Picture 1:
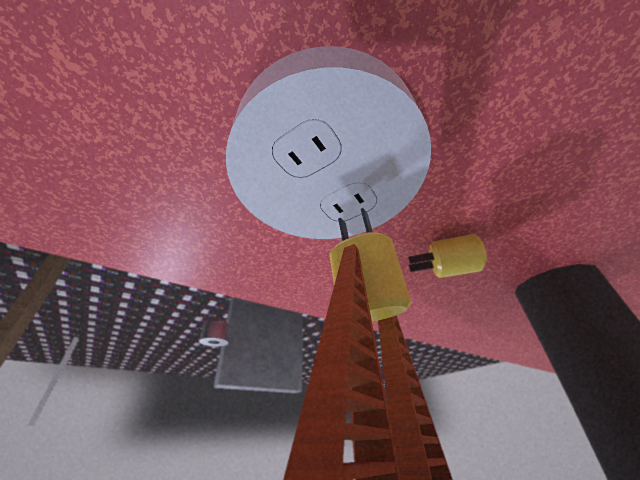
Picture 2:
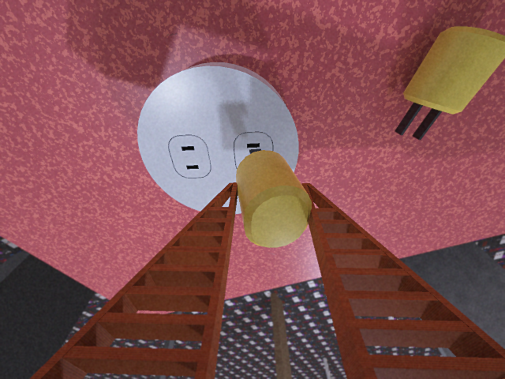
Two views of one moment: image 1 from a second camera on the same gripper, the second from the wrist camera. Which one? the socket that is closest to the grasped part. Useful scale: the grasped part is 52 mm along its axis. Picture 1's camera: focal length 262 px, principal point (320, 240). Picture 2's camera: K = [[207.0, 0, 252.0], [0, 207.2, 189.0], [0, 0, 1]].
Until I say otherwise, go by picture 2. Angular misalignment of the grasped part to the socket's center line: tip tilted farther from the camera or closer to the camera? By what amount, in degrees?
Farther, 1°
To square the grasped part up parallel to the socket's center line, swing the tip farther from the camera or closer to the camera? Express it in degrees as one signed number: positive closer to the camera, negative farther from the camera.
1
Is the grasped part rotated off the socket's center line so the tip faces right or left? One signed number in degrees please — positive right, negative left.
-9
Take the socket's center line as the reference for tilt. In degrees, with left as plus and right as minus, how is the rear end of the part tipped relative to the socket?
-9°
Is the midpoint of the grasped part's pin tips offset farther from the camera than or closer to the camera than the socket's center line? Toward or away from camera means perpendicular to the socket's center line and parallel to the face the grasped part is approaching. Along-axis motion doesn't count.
Closer
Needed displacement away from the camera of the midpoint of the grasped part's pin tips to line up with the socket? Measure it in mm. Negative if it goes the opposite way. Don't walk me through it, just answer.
1.1
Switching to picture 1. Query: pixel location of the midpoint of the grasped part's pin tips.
(352, 215)
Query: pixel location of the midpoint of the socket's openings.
(348, 203)
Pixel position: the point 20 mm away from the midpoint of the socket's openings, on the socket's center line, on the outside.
(352, 232)
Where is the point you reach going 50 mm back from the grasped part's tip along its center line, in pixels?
(375, 311)
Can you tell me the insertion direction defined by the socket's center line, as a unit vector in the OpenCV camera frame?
[-0.03, -0.79, 0.61]
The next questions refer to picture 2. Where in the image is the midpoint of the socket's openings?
(253, 155)
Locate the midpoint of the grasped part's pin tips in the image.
(254, 160)
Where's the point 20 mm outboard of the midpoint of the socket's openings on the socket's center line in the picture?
(254, 172)
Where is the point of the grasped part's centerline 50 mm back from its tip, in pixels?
(278, 221)
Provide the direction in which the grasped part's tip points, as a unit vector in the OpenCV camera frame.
[-0.17, -0.56, 0.81]
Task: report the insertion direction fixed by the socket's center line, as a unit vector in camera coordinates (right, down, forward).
[-0.01, -0.58, 0.81]
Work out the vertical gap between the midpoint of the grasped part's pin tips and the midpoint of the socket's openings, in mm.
8.8 mm
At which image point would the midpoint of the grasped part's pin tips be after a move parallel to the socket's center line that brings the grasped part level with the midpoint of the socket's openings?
(254, 153)
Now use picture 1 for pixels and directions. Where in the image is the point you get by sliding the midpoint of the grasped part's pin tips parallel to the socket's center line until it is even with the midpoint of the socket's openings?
(350, 203)
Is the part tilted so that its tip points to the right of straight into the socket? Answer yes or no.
no
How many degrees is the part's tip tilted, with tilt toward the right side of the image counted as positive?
-4°
